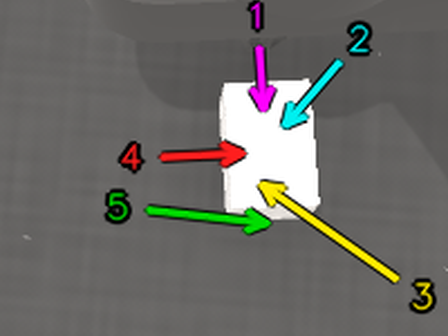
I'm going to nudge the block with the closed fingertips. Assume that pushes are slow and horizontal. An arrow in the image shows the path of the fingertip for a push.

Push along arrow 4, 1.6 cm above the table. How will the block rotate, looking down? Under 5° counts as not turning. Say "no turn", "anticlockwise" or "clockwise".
no turn
